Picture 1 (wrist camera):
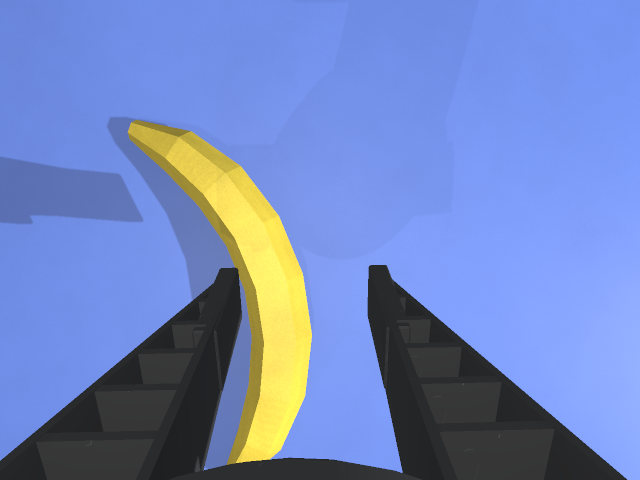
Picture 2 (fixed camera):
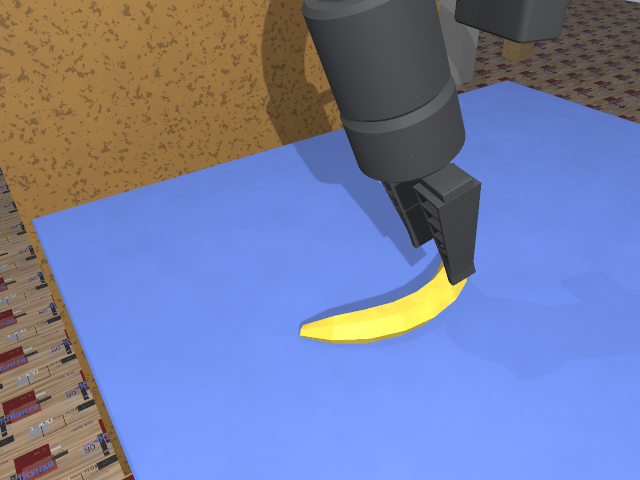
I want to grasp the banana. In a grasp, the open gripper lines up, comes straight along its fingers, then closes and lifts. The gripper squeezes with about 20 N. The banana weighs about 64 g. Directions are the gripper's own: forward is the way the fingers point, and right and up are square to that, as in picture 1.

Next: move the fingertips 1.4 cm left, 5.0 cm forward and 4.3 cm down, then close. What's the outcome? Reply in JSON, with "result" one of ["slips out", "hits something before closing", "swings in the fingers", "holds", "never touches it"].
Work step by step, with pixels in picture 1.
Open fingertips: [232, 327] and [322, 325]
Their height above the table: 0.8 cm
Way in: clear.
The fingers overlap it by 1.9 cm from their tips.
Width at the pads: 2.7 cm
Once gripped, the pads press on it head-on.
Weight: about 64 g
Center of mass: [250, 287]
The pads can hold that.
Answer: {"result": "holds"}

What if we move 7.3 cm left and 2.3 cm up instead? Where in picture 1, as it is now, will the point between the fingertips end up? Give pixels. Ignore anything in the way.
[59, 229]

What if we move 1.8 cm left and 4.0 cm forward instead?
[260, 246]

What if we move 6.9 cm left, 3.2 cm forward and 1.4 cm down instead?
[132, 290]

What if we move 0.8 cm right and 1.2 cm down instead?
[327, 324]

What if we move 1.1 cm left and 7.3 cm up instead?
[256, 46]

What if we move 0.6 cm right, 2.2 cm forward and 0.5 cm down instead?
[321, 275]
